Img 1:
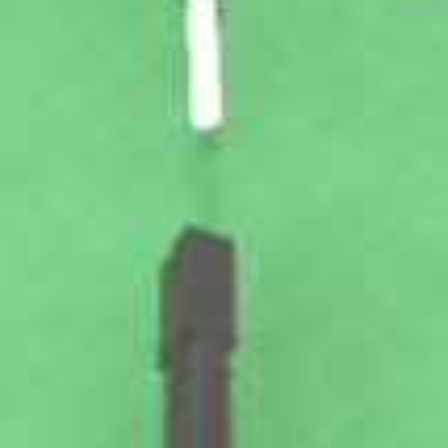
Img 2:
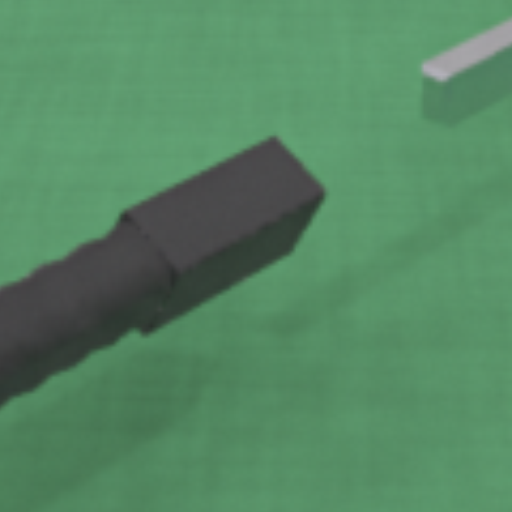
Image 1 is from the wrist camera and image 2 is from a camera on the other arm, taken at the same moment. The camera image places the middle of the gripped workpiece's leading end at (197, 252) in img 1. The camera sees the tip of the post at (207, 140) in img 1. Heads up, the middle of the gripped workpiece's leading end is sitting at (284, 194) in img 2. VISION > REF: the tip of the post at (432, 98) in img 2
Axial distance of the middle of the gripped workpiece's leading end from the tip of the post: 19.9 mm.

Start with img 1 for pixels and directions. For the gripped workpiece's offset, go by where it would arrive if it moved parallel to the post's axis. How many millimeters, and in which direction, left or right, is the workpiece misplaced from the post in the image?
2 mm, left
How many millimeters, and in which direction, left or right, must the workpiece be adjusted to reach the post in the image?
2 mm, right
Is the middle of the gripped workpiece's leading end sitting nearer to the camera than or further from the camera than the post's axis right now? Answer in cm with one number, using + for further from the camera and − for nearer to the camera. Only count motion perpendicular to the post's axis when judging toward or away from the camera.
+0.4
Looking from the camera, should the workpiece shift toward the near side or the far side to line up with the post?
Near side
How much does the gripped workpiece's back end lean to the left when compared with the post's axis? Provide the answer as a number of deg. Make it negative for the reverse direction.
+1.1
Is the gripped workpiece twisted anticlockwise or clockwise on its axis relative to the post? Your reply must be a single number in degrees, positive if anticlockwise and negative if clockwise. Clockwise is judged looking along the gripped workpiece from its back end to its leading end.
-28.6
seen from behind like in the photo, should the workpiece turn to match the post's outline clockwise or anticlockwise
anticlockwise
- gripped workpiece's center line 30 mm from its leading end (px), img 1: (197, 418)
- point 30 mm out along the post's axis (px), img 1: (212, 284)
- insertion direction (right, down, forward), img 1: [-0.02, -0.80, 0.60]
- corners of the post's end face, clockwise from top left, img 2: (423, 73), (443, 80), (441, 122), (421, 115)
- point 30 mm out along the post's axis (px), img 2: (229, 206)
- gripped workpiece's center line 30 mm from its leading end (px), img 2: (46, 323)
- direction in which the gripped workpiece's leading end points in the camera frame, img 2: [0.66, -0.43, 0.62]
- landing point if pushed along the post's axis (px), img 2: (412, 124)
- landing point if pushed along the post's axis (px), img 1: (194, 160)
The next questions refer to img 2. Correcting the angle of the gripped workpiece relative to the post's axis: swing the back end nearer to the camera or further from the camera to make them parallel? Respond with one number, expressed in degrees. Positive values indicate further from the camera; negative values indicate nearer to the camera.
-1.1
